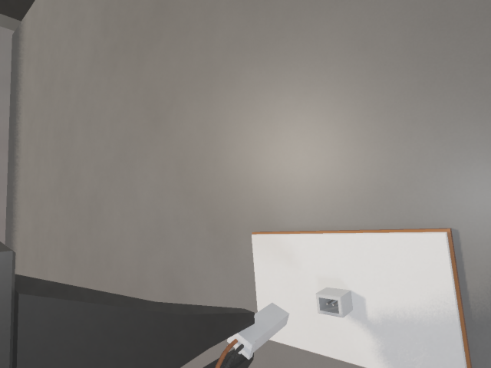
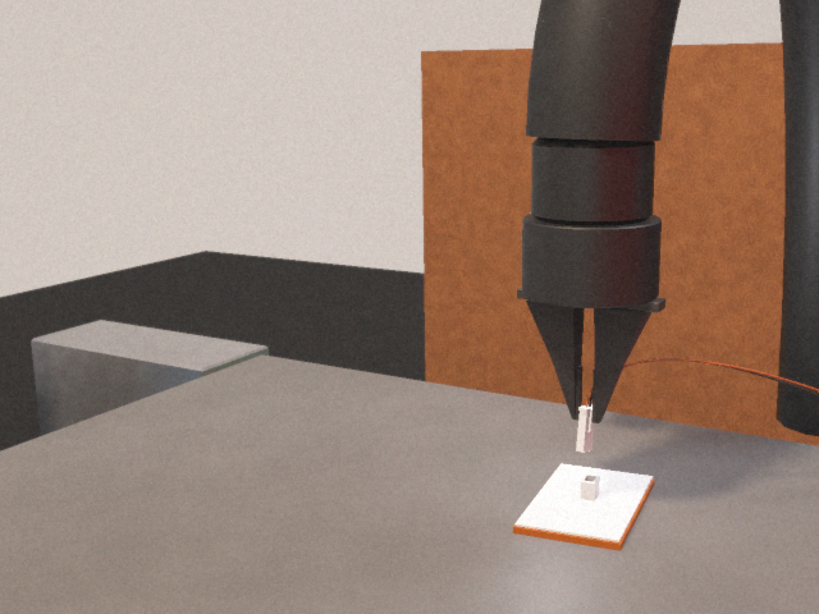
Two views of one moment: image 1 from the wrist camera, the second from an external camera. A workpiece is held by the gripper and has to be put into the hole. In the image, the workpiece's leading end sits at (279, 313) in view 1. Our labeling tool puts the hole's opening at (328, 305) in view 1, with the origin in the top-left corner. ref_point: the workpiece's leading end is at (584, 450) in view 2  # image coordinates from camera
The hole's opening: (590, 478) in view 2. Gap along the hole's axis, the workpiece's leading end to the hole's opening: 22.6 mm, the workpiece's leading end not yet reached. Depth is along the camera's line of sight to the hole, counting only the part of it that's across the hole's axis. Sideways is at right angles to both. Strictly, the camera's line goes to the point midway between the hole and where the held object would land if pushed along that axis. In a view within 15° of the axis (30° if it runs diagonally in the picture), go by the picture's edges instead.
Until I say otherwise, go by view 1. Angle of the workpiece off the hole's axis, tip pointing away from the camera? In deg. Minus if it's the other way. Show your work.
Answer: If it were straight, the workpiece would be seen about 40° from end-on
It's seen about 39° from end-on
Its back end leans 40 - 39 = 1° nearer to the camera, so its tip points further from the camera
Answer: +1

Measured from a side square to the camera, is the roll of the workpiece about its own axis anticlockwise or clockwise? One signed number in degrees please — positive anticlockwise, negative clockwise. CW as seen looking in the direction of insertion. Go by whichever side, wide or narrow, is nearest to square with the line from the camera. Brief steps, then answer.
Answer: Across its tip, its midline runs from (271, 307) to (288, 318)
Square to the camera, that would run from (273, 303) to (285, 322)
So it's rolled about 30° anticlockwise
Answer: +30

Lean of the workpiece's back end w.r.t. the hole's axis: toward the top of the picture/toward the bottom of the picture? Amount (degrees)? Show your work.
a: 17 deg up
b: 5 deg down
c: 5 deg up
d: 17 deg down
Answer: Tip at (279, 313)
20 mm back along its center line: (252, 333)
If it were straight, that would be at (249, 329)
The difference has a component of 4.5 px toward the bottom of the picture
At about 2.89 px/mm, that's 4.5 / 2.89 = 1.6 mm
Its back end leans asin(1.6 / 20) = 5° that way, so its tip points toward the top of the picture
Answer: b

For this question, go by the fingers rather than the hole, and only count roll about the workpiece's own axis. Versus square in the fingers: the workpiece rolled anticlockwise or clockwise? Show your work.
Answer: Across its tip, its midline runs from (271, 307) to (288, 318)
Square in the fingers, that would run from (270, 310) to (288, 316)
So it's rolled about 17° clockwise
Answer: Clockwise

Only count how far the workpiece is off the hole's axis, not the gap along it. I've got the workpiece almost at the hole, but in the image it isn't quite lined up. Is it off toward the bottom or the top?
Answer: top

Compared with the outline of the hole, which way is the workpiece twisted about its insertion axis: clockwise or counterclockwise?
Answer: It's twisted clockwise.

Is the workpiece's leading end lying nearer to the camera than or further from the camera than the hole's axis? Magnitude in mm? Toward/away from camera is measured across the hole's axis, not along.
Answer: Further, 9.4 mm

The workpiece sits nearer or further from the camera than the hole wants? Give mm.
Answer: Further, 9.4 mm.
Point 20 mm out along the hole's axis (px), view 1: (307, 319)
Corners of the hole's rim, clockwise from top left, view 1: (318, 297), (337, 300), (339, 313), (320, 310)
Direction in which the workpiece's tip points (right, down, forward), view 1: [0.61, -0.03, 0.79]
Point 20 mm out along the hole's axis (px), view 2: (591, 448)
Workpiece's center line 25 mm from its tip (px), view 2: (587, 411)
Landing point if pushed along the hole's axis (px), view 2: (583, 485)
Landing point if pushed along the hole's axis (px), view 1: (305, 298)

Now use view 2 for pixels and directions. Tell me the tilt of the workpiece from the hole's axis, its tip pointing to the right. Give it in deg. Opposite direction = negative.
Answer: -4
